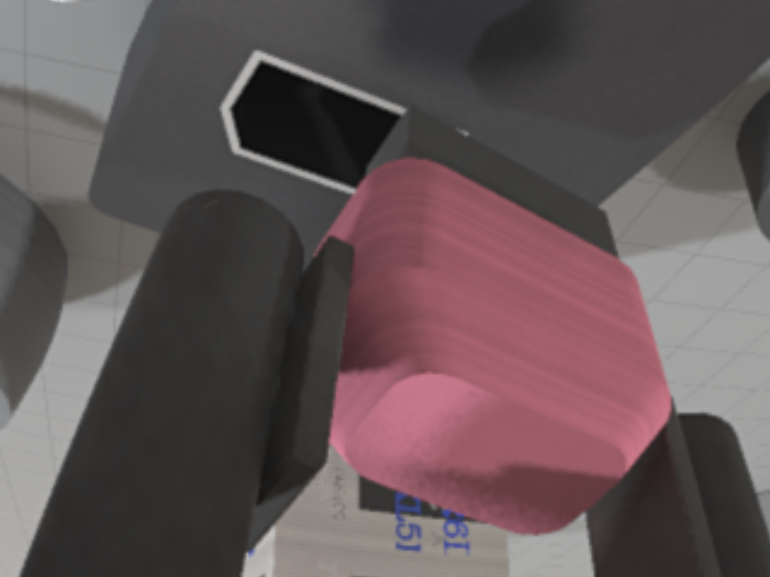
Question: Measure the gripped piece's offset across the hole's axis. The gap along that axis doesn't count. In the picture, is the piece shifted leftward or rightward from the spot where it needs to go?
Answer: It's shifted rightward.

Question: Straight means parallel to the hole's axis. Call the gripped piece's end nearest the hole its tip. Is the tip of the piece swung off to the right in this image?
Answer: Yes.

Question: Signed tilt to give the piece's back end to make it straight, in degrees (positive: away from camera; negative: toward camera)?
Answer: +21°

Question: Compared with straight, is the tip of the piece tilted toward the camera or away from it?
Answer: The tip is tilted 21° away from the camera.

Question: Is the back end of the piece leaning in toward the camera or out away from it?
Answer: toward

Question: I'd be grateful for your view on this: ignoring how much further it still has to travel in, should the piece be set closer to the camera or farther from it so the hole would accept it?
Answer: farther

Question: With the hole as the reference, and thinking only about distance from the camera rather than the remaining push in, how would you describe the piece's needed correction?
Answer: Further from the camera

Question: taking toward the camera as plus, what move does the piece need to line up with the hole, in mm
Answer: -2.1 mm
